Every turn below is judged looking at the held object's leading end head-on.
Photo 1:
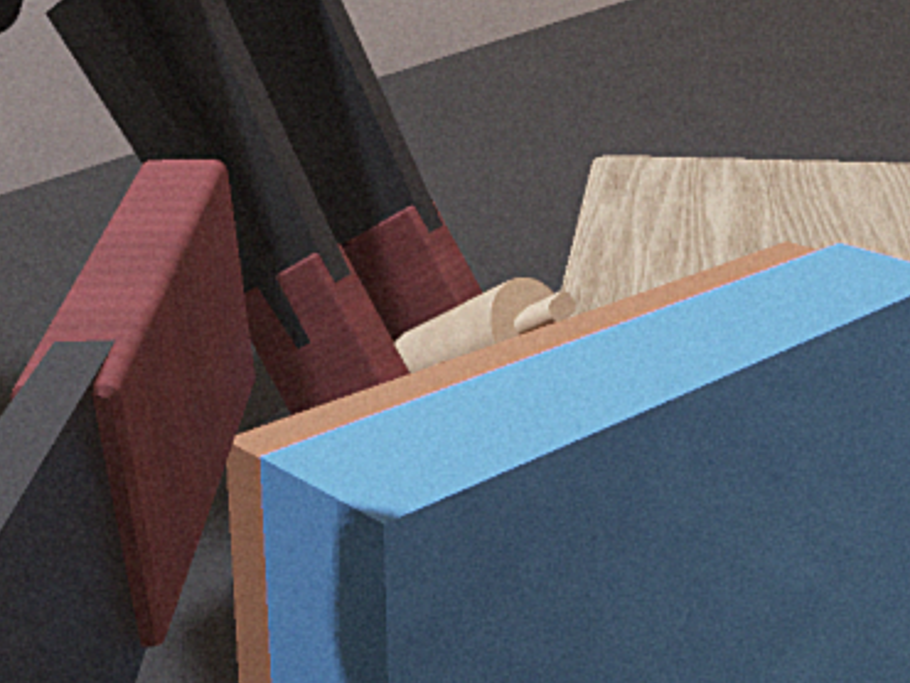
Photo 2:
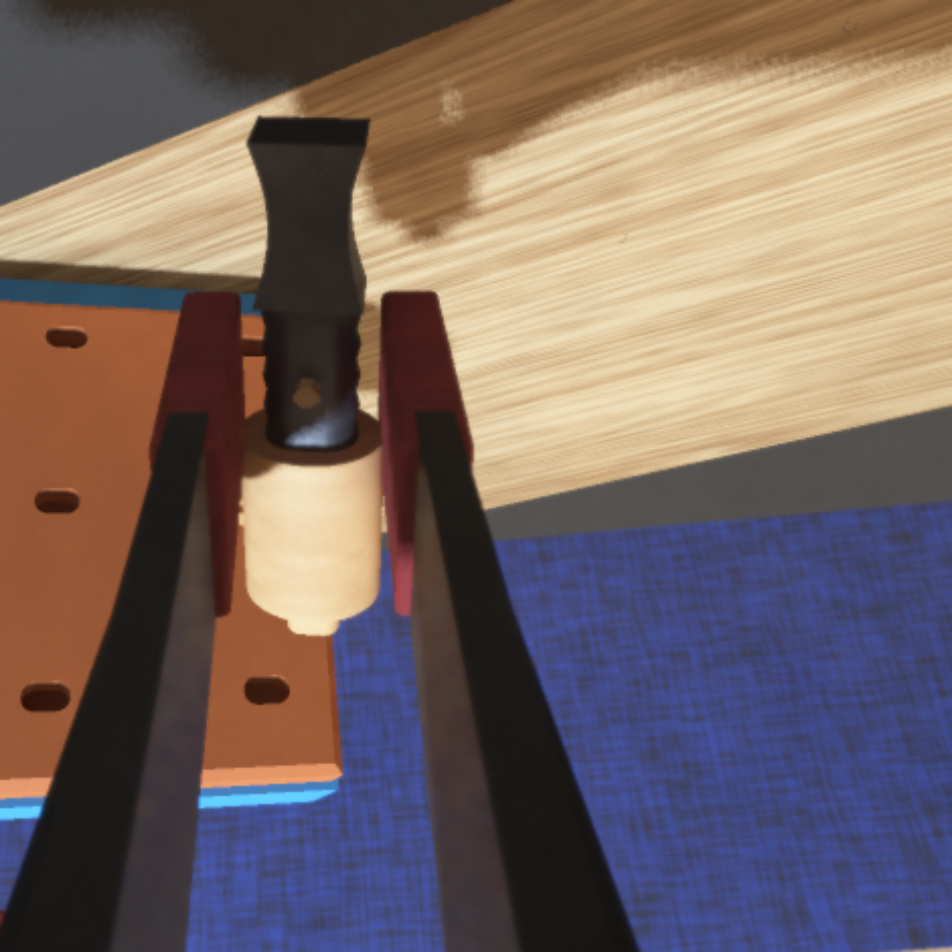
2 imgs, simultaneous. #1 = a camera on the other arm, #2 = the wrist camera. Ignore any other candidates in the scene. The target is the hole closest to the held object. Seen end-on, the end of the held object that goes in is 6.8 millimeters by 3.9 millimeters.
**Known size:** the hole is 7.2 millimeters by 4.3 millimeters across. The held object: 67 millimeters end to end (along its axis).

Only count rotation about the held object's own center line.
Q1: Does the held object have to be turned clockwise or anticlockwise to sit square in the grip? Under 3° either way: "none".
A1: clockwise
